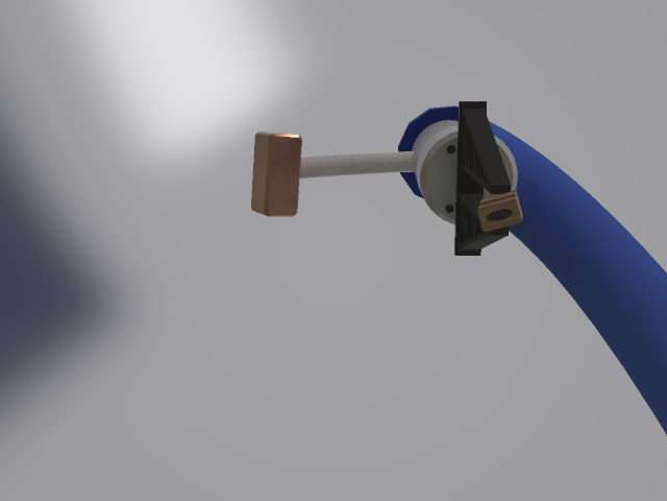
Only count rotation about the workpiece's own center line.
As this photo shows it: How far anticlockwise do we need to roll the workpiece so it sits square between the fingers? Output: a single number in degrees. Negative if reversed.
-17.1

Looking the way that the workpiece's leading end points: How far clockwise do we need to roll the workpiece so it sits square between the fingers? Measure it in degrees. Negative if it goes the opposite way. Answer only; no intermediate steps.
-17.1
